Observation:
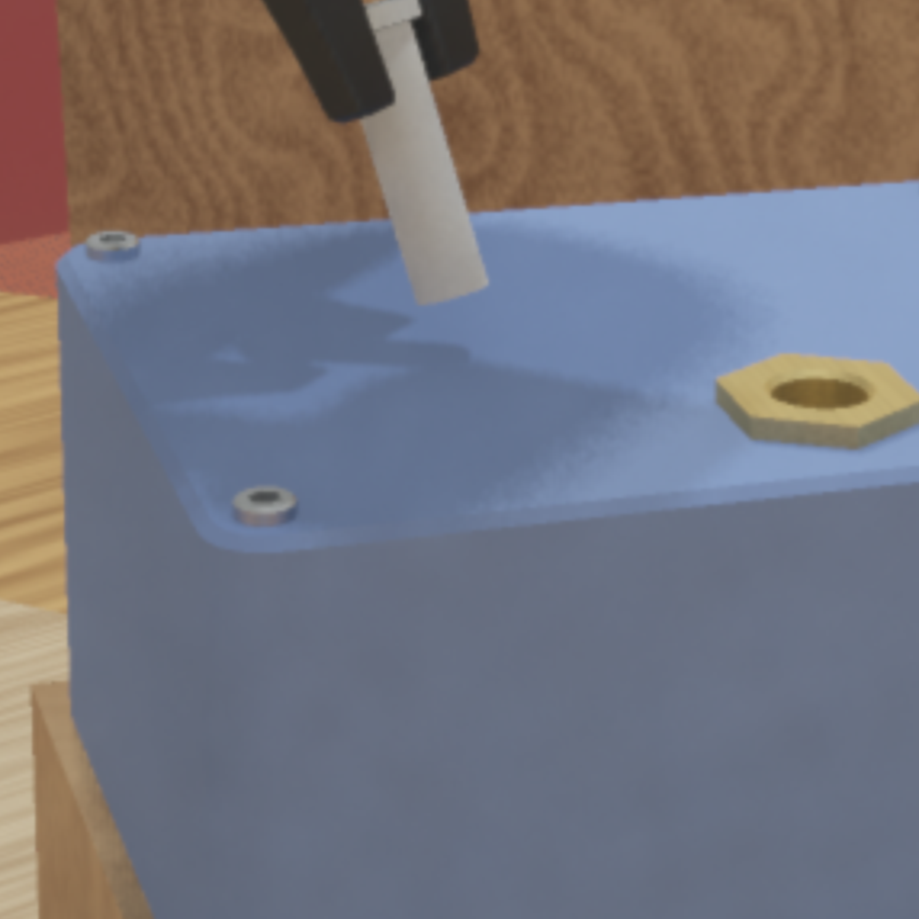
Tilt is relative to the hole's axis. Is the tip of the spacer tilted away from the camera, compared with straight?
No
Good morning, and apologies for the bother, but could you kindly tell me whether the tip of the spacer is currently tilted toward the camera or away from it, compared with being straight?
Toward
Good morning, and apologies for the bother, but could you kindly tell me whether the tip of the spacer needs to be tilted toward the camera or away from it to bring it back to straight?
Away
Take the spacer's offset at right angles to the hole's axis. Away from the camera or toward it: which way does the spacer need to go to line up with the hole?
toward
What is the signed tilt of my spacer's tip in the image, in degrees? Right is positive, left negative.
18°
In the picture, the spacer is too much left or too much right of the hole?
Too much left
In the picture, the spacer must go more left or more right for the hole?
More right
